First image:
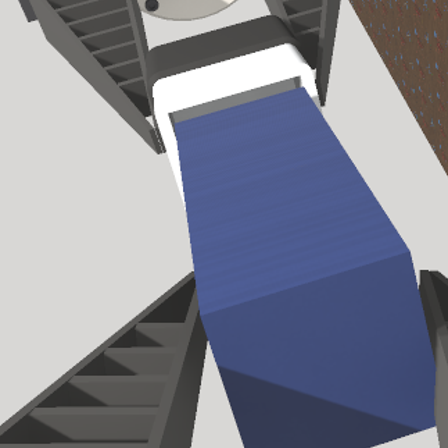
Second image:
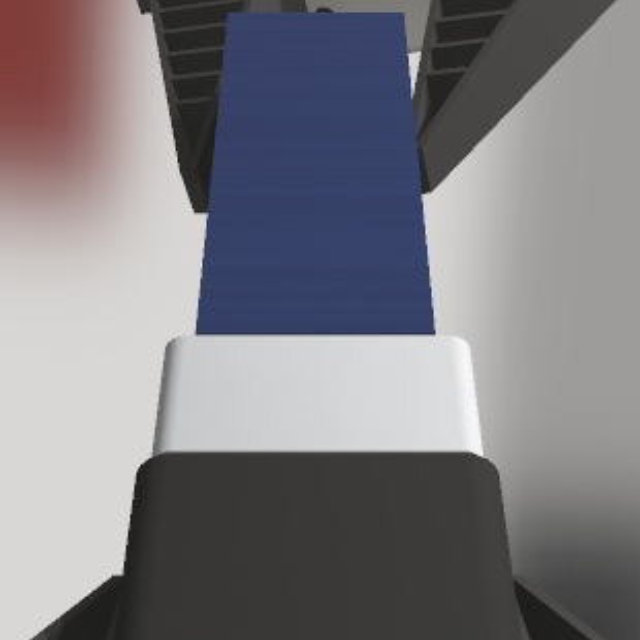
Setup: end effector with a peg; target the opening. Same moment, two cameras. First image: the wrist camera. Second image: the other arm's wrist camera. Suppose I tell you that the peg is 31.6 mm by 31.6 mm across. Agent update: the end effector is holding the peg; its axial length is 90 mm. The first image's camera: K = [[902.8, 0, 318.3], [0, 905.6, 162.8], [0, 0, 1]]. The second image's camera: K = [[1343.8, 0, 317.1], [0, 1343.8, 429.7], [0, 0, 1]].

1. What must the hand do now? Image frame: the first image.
It's lined up and straight, so slide it straight in.

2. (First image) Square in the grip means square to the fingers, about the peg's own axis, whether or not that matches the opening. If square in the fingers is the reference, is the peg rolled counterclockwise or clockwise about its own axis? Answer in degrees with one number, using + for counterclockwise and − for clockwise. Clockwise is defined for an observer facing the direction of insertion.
13

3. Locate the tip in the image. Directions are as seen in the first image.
(256, 165)

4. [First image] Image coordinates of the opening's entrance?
(252, 156)

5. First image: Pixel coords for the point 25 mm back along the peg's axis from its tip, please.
(270, 205)

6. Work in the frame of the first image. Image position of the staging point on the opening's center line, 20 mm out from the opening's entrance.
(262, 186)

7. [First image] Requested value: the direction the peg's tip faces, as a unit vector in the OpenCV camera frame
[-0.19, -0.34, 0.92]

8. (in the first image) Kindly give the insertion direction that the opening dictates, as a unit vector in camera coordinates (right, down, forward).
[-0.19, -0.34, 0.92]

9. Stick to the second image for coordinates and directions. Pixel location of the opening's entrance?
(317, 445)

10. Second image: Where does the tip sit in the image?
(315, 420)

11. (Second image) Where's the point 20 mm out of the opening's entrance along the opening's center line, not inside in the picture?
(317, 350)

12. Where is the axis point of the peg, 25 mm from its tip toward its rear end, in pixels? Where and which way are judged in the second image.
(315, 307)

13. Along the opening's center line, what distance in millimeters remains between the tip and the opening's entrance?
5.5 mm

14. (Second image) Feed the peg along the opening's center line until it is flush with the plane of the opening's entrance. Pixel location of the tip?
(315, 447)

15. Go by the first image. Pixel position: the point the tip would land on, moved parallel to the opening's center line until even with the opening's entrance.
(253, 157)

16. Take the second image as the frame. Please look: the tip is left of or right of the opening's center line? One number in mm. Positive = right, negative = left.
-0.3
